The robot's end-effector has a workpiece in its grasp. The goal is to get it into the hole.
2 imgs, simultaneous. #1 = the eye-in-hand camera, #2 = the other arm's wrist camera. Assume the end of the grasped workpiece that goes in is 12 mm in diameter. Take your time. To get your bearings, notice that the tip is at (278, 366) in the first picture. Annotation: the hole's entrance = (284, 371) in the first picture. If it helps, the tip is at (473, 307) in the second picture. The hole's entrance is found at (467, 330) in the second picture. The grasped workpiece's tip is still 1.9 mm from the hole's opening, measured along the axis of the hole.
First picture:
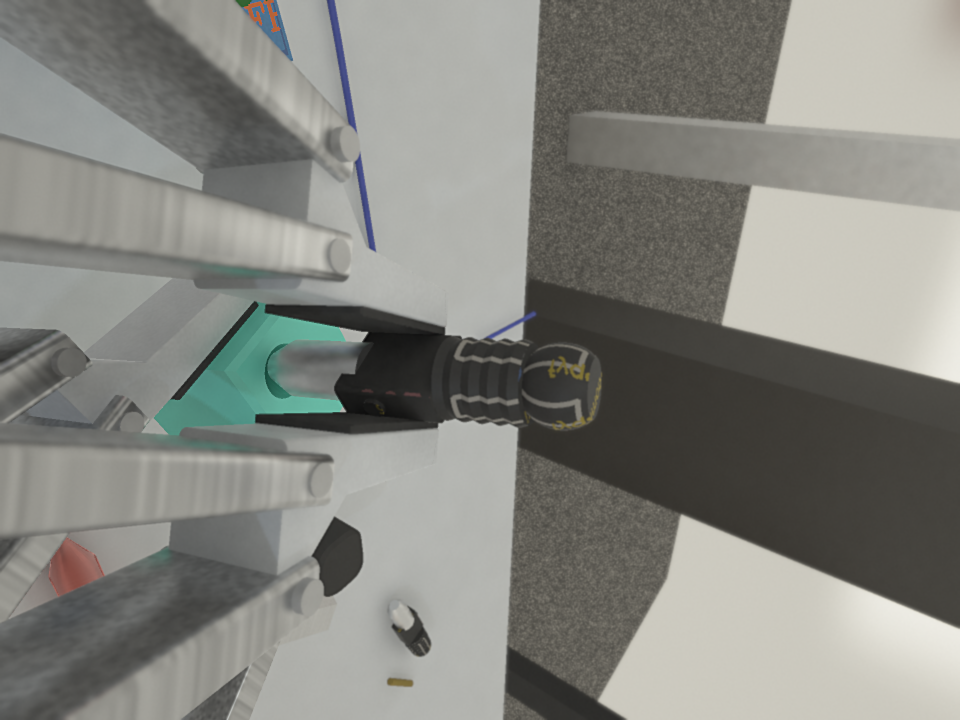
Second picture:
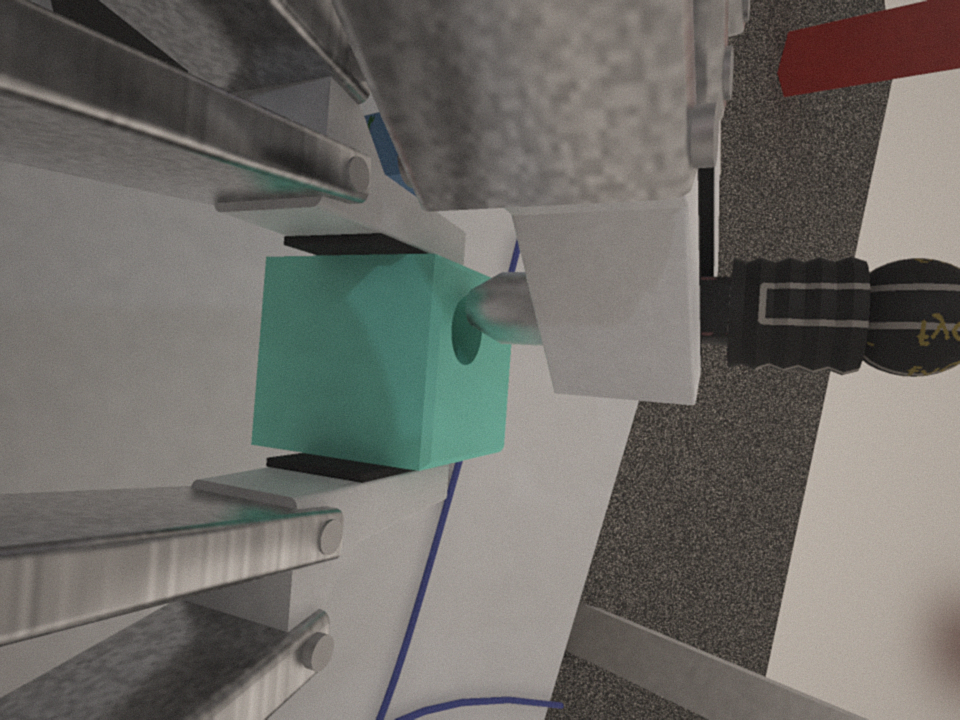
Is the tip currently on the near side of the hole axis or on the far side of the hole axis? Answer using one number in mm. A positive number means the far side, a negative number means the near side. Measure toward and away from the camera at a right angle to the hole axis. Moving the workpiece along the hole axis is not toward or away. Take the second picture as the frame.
-2
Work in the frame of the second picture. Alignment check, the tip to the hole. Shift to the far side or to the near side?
Far side
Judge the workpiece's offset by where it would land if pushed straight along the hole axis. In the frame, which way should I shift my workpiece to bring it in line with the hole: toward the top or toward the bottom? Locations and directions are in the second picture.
bottom
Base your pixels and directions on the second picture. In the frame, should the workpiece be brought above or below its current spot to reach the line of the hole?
Below
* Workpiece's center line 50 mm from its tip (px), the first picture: (497, 381)
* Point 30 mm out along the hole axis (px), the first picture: (403, 379)
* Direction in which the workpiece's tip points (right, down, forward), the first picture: [-0.92, -0.05, 0.39]
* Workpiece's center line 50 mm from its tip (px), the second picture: (804, 315)
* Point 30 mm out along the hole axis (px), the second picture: (641, 337)
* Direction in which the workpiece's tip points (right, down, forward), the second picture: [-0.91, -0.06, 0.42]
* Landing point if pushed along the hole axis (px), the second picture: (463, 307)
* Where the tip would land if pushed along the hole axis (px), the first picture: (271, 365)
